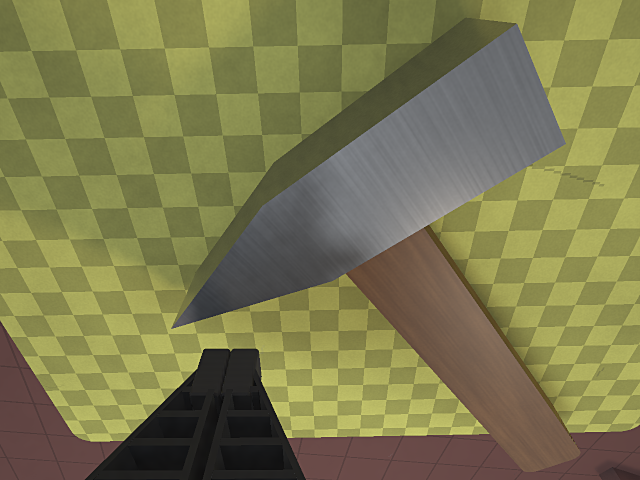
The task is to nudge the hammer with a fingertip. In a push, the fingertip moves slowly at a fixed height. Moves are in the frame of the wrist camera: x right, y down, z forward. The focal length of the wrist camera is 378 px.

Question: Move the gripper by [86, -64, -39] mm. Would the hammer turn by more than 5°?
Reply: No

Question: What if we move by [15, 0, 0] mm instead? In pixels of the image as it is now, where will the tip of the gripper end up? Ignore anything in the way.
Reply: [279, 363]

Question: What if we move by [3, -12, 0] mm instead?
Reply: [242, 328]
